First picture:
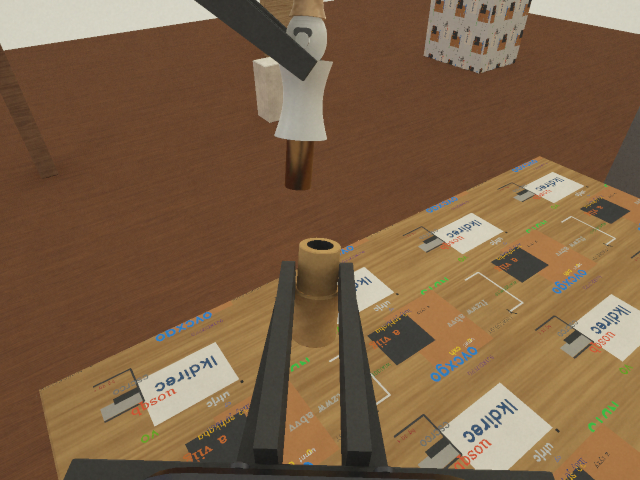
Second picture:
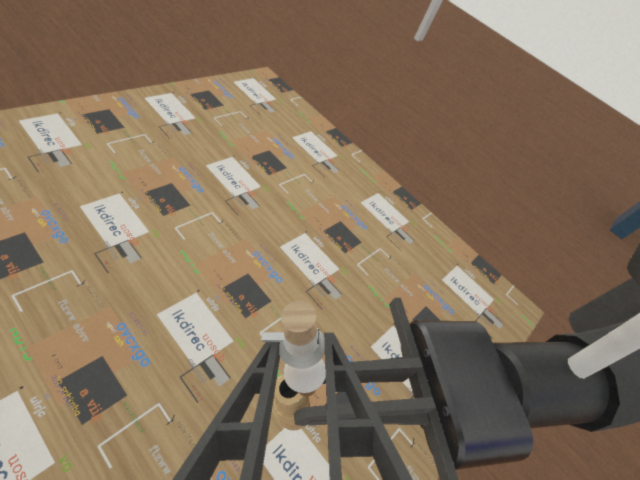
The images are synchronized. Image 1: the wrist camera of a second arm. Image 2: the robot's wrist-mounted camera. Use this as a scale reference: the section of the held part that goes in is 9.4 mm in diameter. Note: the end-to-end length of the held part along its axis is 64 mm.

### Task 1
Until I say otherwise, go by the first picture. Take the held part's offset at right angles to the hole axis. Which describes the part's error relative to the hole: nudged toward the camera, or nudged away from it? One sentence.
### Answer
It's nudged toward the camera.
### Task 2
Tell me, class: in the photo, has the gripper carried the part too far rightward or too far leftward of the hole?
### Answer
It has carried it too far leftward.
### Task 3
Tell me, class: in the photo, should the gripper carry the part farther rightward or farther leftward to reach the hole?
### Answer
It should carry it farther rightward.
